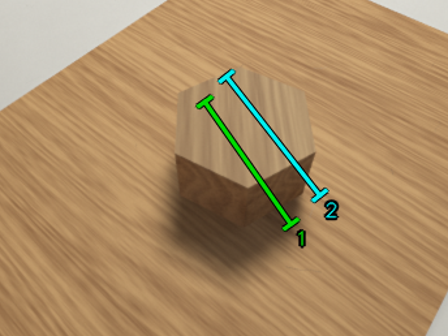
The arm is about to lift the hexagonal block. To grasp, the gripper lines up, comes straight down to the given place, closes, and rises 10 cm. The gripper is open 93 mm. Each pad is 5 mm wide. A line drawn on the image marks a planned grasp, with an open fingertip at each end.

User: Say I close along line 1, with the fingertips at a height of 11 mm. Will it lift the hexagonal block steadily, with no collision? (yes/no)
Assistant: yes
